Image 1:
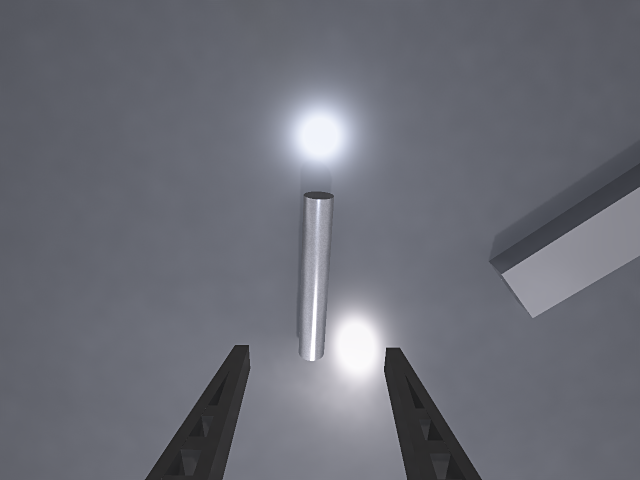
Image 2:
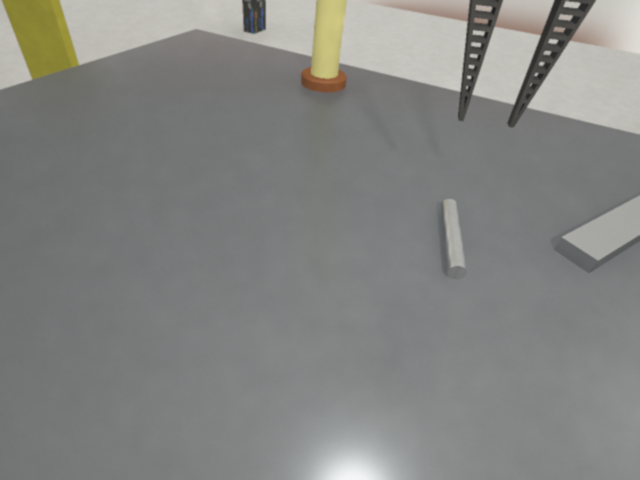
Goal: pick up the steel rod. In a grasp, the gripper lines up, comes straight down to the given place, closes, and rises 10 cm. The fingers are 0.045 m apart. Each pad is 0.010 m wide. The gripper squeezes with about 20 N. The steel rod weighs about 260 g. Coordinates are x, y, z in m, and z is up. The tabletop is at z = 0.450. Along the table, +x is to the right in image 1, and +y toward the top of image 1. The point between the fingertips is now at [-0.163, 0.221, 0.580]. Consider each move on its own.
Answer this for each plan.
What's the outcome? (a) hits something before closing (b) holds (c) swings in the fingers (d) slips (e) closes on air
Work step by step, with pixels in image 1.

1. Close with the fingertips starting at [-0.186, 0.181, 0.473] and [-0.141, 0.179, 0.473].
Open fingertips: [283, 295] and [352, 298]
Their height above the table: 0.023 m
Way in: clear.
Between the pads: nothing. They close 0.004 m short of it.
Answer: e

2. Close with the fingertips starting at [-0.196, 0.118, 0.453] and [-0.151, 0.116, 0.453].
Open fingertips: [276, 353] and [334, 355]
Their height above the table: 0.003 m
Way in: clear.
Between the pads: nothing. They close 0.004 m to the side of it.
Answer: e

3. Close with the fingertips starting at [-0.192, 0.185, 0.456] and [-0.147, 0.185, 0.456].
Open fingertips: [276, 278] and [341, 278]
Their height above the table: 0.006 m
Way in: clear.
The fingers overlap it by 0.012 m from their tips.
Width at the pads: 0.018 m
Once gripped, the pads press on it head-on.
Weight: about 260 g
Center of mass: [314, 280], 0.000 m horizontally from the middle of where it's gripped
The pads can hold that.
Answer: b

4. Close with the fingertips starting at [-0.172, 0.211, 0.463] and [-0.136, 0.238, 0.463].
Open fingertips: [304, 247] and [362, 207]
Their height above the table: 0.013 m
Way in: a finger hits the steel rod at [308, 256].
Answer: a

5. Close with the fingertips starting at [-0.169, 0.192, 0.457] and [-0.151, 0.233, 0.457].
Open fingertips: [309, 270] and [338, 212]
Their height above the table: 0.007 m
Way in: a finger hits the steel rod at [314, 283].
Answer: a

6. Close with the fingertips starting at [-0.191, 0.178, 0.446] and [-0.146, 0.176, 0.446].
Open fingertips: [281, 280] and [343, 282]
Their height above the table: -0.004 m
Way in: a finger hits the table at [348, 279].
Answer: a
